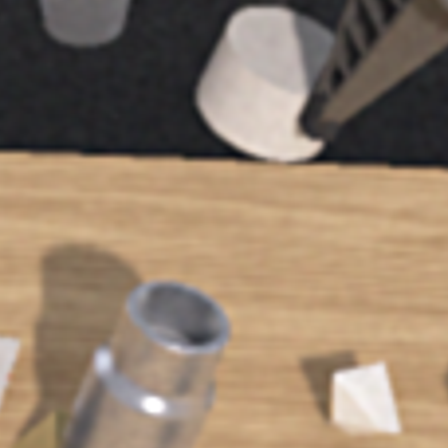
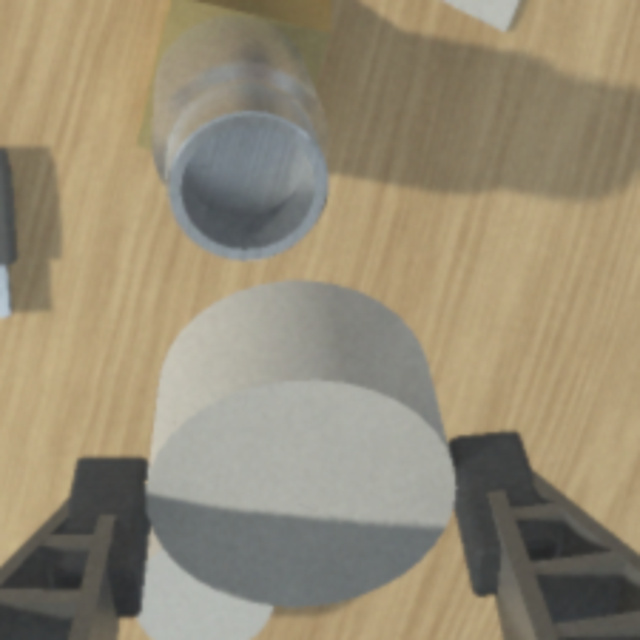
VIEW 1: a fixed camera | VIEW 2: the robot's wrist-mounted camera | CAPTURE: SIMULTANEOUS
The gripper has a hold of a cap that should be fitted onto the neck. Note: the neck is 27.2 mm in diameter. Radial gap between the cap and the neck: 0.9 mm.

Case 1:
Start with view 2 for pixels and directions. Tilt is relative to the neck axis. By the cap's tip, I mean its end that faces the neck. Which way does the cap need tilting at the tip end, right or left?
Left
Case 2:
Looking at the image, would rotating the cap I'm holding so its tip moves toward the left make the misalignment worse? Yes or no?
No
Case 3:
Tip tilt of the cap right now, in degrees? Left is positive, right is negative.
-4°
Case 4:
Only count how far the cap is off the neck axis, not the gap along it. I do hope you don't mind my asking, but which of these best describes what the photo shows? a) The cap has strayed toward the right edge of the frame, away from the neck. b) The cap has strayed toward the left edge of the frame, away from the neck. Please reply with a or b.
a
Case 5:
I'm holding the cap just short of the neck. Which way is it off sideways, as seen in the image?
Right.
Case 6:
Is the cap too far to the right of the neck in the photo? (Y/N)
Y
